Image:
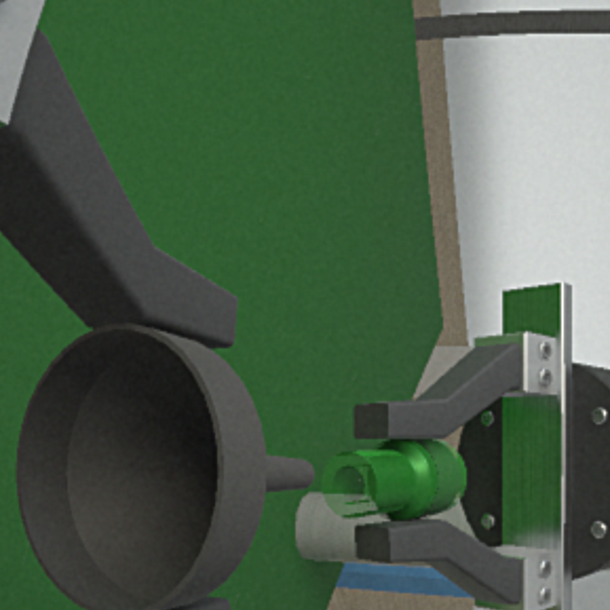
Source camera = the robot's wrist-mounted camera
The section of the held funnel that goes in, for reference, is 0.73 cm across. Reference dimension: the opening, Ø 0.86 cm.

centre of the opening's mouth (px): (348, 485)
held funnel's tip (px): (301, 474)
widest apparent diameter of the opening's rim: 39 px
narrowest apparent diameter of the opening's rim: 32 px
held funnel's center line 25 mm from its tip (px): (232, 473)
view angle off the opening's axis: 34°
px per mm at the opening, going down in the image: 4.5
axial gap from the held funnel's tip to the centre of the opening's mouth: 19 mm
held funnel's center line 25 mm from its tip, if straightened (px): (212, 480)
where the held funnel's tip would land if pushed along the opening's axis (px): (354, 470)
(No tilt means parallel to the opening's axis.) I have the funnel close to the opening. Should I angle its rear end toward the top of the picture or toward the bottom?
Bottom
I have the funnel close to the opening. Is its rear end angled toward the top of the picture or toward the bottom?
Top
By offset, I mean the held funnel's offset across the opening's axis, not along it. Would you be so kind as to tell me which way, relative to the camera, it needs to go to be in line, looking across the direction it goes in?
Away from the camera
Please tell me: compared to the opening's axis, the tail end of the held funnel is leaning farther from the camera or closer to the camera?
closer
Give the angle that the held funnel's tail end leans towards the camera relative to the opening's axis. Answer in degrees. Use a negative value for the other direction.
11
